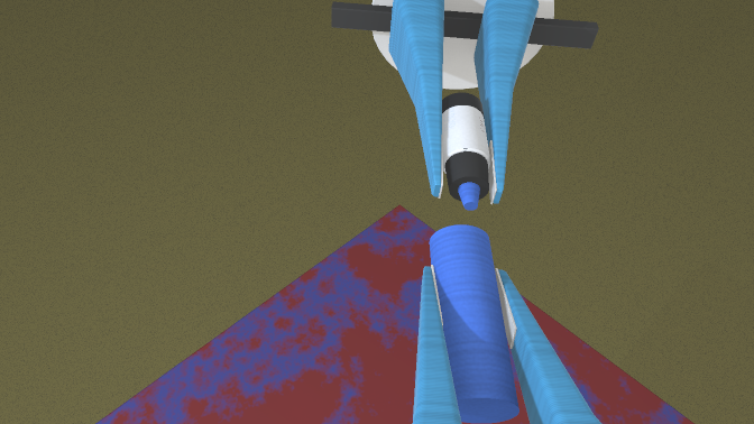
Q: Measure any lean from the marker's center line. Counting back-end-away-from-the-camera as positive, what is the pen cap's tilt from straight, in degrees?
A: 2 degrees
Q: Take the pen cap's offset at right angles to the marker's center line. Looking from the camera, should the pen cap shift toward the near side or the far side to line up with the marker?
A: Near side
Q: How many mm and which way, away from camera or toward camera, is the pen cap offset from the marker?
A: 1.6 mm away from the camera.
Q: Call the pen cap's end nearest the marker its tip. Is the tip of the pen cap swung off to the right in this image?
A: No.
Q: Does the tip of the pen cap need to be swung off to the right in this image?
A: Yes.
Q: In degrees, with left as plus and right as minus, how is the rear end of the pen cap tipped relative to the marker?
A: -2°
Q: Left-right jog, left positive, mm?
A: -4.6 mm
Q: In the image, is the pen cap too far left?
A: Yes
